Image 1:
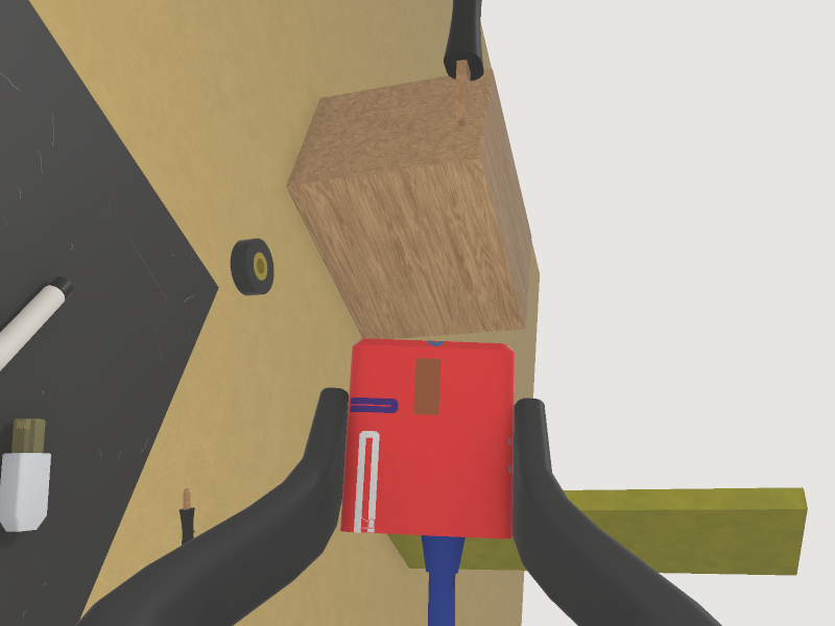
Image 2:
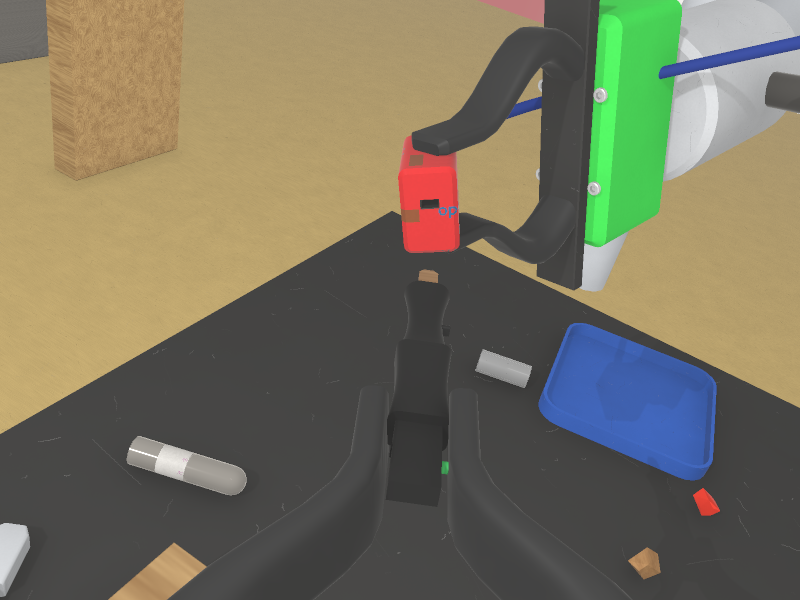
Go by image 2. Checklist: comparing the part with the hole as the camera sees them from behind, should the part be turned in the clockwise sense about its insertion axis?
No
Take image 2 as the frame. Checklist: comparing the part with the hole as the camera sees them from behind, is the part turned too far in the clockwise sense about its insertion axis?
Yes
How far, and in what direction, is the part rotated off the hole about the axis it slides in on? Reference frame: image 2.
12 degrees clockwise
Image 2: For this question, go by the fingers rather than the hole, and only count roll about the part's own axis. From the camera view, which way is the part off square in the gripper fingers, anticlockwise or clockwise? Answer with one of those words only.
clockwise
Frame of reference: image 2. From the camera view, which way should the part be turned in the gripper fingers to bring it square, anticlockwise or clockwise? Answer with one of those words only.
anticlockwise
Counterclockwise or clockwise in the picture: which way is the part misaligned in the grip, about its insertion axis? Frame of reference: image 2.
clockwise
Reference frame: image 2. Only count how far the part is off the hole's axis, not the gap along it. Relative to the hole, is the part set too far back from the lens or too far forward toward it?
Too far forward toward the lens, 0.8 mm.
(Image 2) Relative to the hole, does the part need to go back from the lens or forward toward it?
Back from the lens, 0.8 mm.
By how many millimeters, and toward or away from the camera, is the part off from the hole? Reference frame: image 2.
0.8 mm toward the camera.
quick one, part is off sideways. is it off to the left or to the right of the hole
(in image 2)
to the right
